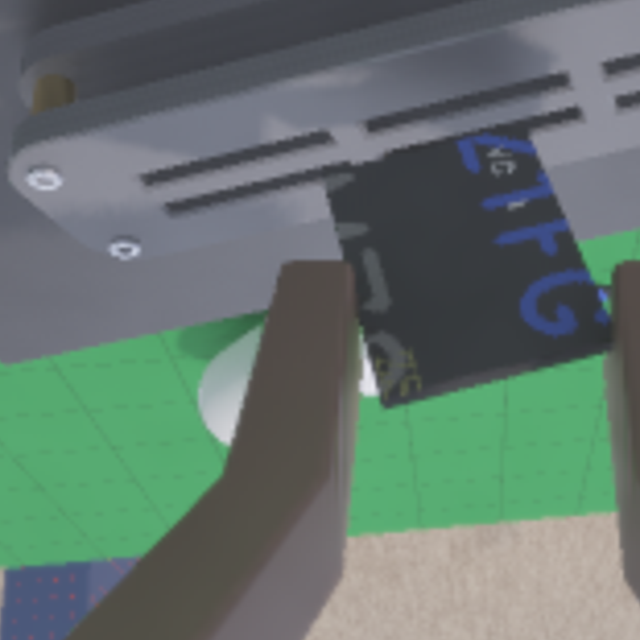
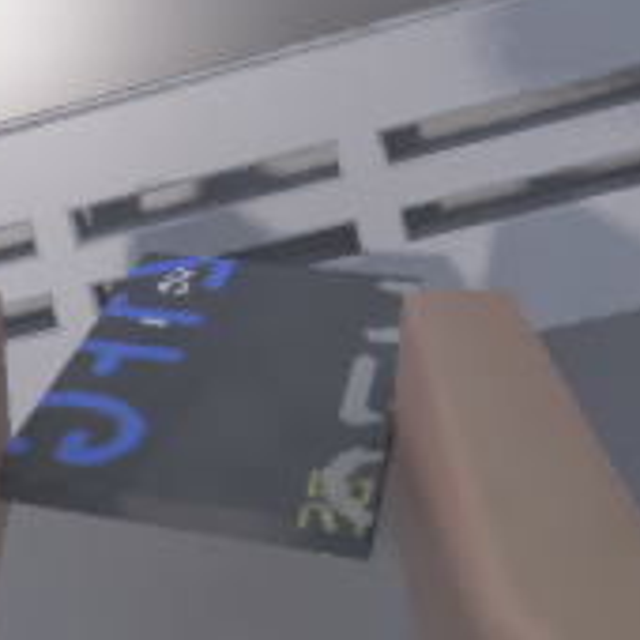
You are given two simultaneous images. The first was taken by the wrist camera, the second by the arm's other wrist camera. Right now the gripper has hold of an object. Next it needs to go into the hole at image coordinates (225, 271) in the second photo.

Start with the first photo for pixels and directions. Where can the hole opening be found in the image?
[464, 106]
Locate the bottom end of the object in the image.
[424, 153]
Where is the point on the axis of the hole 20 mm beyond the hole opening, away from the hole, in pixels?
[479, 257]
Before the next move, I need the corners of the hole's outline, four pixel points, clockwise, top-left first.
[359, 123], [564, 73], [570, 88], [368, 136]
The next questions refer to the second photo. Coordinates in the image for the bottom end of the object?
[279, 274]
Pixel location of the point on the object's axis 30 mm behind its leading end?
[179, 495]
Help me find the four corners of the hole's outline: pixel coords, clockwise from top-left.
[92, 287], [354, 223], [363, 254], [101, 318]
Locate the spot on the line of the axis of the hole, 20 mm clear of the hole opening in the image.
[206, 342]
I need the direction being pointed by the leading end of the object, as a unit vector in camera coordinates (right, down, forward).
[0.28, -0.30, 0.91]
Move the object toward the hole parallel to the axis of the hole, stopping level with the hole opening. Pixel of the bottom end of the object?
[281, 258]
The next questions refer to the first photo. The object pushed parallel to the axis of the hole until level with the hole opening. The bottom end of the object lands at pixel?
[421, 115]
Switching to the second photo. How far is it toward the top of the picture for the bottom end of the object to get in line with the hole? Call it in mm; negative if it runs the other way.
-1
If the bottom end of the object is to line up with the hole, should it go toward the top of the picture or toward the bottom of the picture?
Down
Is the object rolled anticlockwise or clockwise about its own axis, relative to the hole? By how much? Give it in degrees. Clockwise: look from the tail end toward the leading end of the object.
Clockwise, 16°
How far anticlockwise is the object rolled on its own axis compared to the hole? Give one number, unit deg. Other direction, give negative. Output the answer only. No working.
-16
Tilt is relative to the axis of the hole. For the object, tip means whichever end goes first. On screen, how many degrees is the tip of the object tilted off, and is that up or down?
12°, up
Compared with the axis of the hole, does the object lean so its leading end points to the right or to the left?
Right
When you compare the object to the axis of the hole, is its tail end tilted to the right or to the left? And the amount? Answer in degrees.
Left, 10°
